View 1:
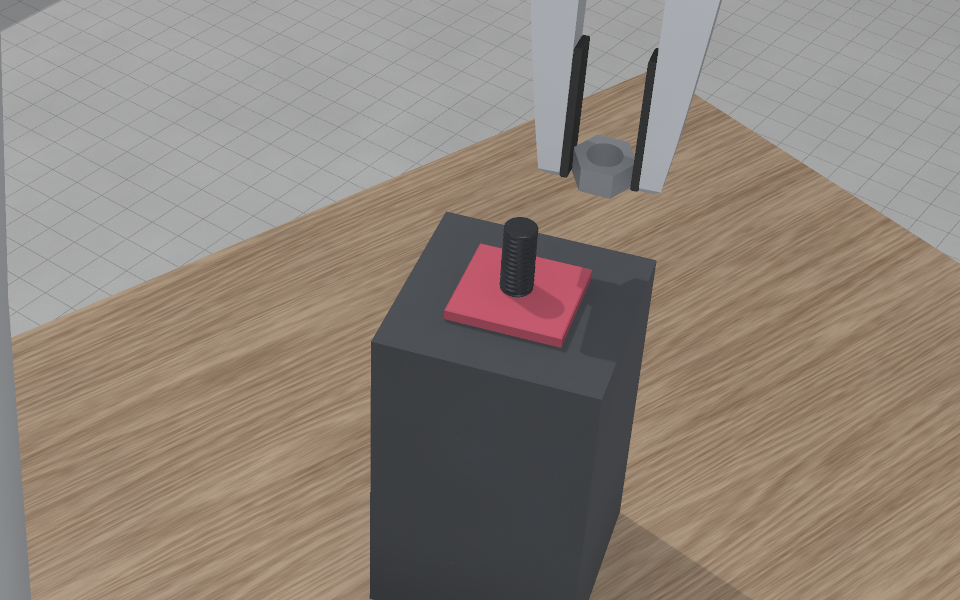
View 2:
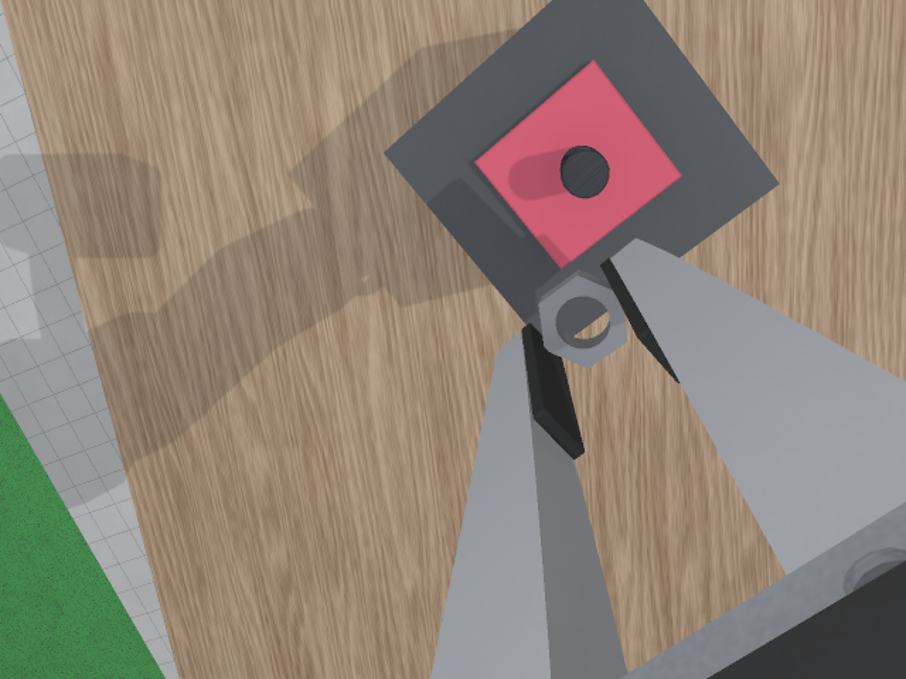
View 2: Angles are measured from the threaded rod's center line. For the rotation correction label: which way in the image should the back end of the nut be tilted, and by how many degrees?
Right, 3.8°
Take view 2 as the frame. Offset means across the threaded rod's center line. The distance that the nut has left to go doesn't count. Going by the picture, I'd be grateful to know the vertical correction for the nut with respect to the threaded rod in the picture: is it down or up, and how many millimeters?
Up, 27.4 mm
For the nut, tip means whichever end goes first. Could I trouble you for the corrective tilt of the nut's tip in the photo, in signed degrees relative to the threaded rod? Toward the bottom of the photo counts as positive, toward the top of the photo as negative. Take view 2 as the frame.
-3.0°
